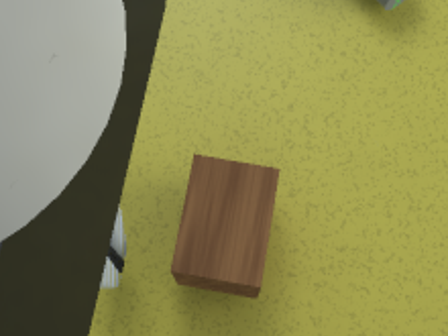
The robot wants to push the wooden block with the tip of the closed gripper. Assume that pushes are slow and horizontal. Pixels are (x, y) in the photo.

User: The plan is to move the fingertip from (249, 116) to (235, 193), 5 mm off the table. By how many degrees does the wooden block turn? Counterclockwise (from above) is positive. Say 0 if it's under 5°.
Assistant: 0
